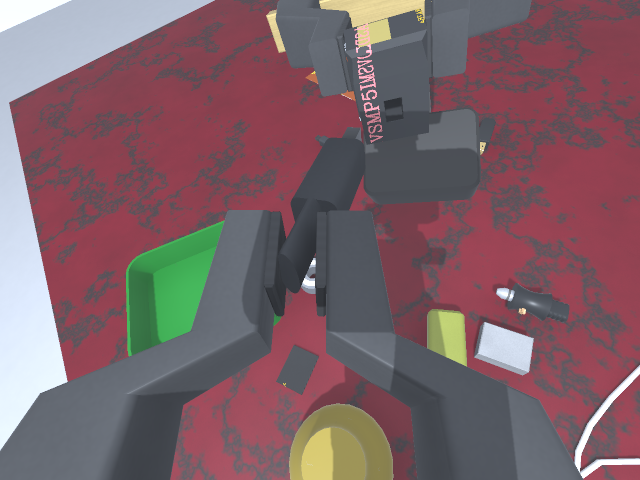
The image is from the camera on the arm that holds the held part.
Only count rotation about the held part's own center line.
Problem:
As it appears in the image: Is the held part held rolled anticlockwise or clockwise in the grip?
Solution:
Anticlockwise
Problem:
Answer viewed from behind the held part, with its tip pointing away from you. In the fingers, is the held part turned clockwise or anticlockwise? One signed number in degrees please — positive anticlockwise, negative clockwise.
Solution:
7
